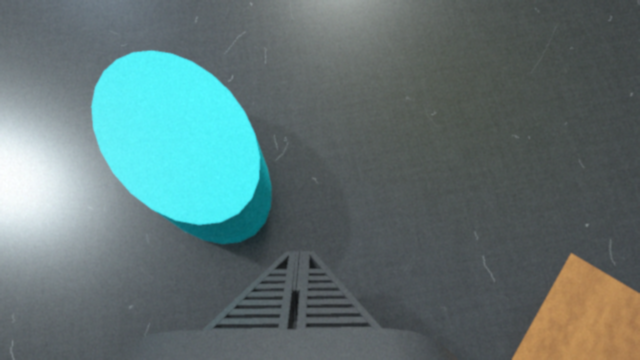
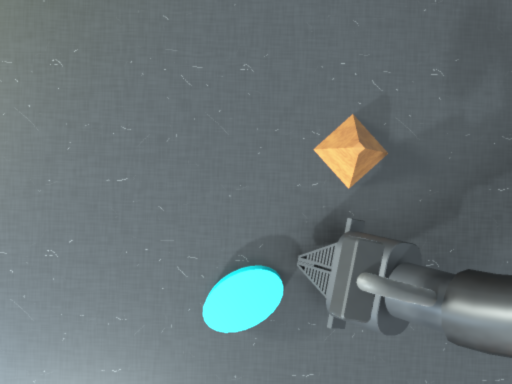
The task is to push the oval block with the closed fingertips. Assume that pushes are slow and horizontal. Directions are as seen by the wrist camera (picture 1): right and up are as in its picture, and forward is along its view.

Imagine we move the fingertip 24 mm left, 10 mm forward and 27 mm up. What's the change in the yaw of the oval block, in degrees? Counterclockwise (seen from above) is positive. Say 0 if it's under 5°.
0

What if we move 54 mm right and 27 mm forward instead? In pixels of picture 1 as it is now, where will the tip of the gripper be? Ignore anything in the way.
(424, 253)

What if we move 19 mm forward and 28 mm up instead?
(302, 191)

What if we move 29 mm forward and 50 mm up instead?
(303, 141)
